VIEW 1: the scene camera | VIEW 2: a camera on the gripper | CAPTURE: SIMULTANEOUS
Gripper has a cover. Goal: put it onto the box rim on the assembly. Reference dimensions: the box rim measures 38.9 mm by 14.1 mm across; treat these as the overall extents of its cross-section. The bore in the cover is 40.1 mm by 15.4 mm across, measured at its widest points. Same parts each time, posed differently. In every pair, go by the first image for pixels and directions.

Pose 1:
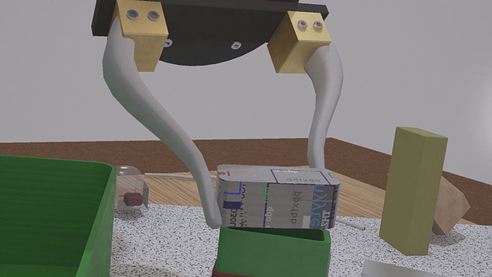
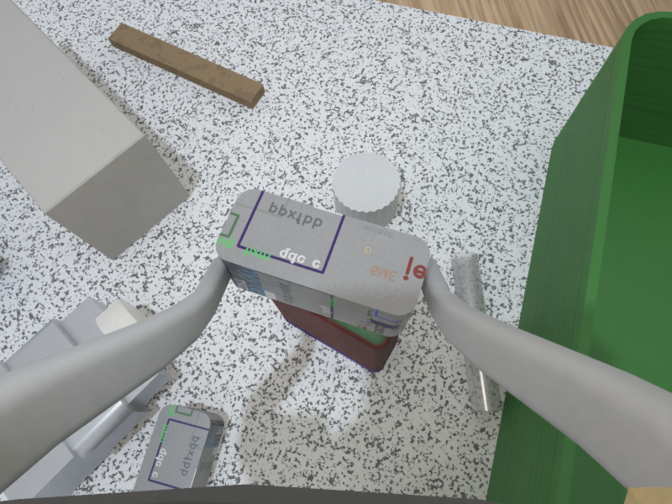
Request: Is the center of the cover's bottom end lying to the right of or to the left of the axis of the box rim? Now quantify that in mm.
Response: left, 1.3 mm
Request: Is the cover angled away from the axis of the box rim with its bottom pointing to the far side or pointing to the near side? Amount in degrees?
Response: far side, 5.1°
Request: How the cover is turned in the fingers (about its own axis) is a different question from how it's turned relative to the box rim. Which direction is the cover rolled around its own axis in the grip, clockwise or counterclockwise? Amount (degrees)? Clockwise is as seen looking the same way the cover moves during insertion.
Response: clockwise, 18.7°
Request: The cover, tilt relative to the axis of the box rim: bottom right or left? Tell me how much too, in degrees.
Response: right, 1.1°
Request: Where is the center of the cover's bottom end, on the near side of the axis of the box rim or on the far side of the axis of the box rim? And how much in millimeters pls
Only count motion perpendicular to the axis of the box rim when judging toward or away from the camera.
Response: far side, 2.4 mm
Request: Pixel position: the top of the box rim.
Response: (275, 229)

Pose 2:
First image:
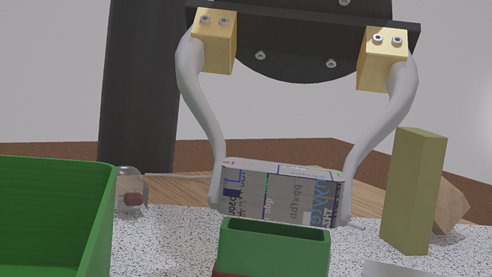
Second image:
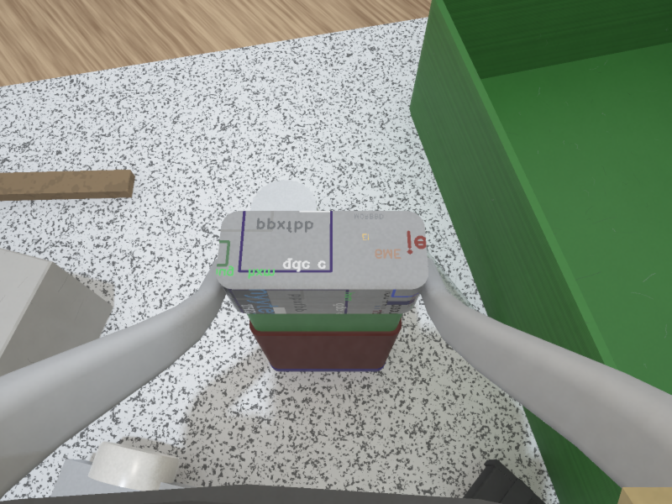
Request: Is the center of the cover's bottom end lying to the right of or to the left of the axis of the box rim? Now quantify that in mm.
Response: 0.0 mm
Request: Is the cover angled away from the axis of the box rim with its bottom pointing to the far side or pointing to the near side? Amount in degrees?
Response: 0.0°
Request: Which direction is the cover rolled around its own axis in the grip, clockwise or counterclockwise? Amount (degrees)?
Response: 0.0°
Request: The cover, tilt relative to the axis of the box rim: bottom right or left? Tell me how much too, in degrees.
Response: 0.0°
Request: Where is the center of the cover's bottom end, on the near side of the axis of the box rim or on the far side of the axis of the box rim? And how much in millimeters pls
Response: 0.0 mm
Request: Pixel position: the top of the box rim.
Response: (275, 229)

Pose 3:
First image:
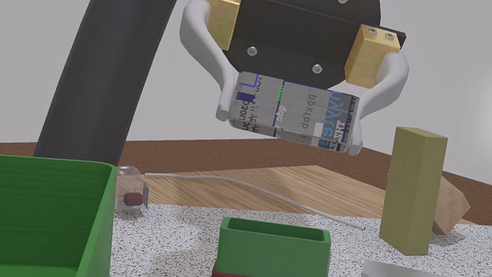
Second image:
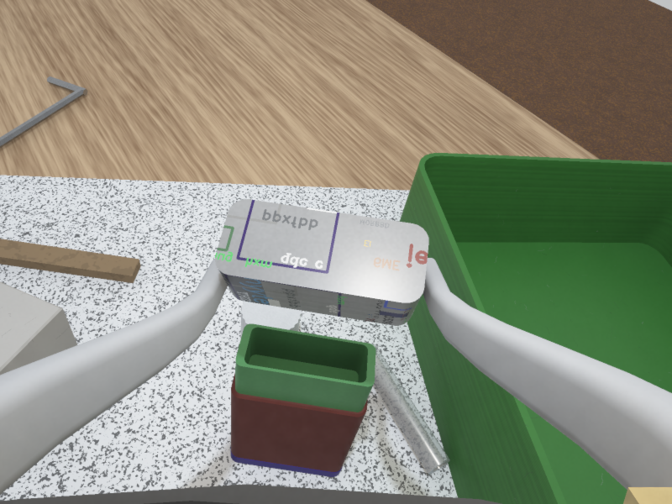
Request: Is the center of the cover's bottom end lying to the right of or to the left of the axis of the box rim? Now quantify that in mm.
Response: left, 0.1 mm
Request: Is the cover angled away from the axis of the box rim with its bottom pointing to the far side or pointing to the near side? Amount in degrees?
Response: near side, 20.2°
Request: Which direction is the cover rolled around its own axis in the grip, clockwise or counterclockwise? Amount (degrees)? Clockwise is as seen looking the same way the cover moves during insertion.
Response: clockwise, 9.6°
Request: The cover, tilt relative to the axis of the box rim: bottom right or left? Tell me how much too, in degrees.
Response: left, 6.1°
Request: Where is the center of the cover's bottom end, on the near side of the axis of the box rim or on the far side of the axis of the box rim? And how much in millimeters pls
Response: far side, 0.1 mm
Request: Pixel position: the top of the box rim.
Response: (275, 229)
